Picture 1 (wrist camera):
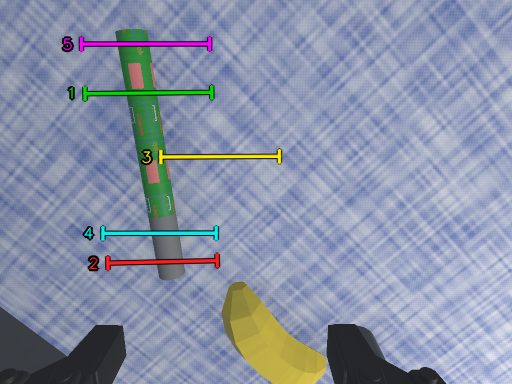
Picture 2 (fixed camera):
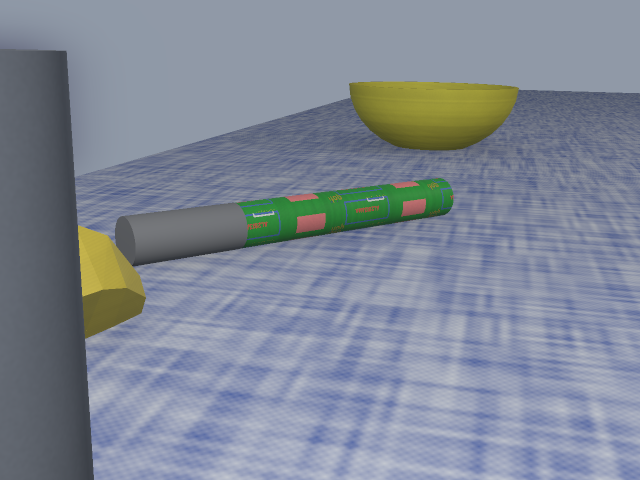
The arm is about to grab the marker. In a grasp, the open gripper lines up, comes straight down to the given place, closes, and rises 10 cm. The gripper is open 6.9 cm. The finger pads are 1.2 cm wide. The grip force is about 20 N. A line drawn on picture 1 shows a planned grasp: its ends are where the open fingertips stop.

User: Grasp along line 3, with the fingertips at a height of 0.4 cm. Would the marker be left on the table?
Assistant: Yes
